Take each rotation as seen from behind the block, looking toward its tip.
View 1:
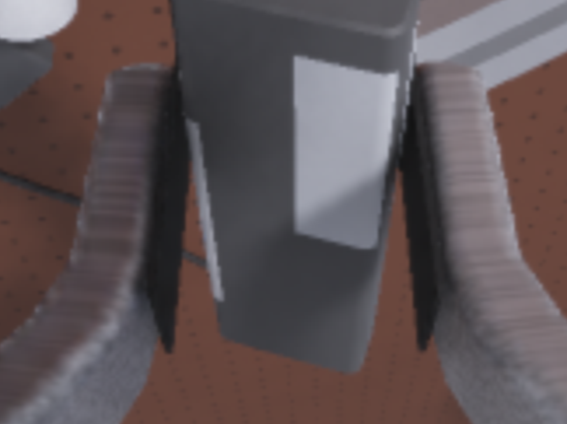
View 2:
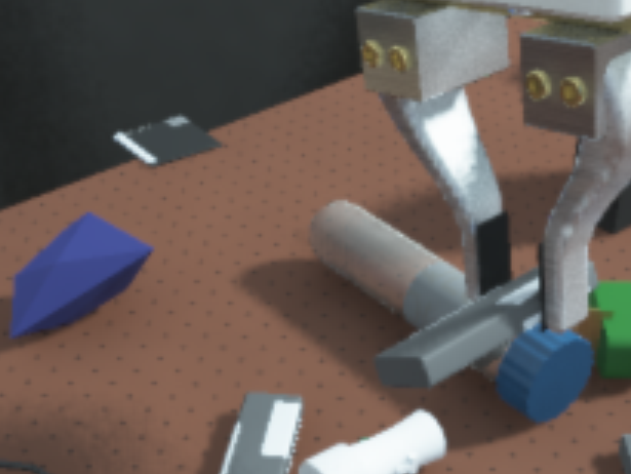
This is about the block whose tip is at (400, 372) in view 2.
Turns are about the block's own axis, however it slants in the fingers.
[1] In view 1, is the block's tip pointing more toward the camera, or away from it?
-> Away
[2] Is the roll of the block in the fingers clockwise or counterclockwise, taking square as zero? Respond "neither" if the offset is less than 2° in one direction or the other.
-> Clockwise
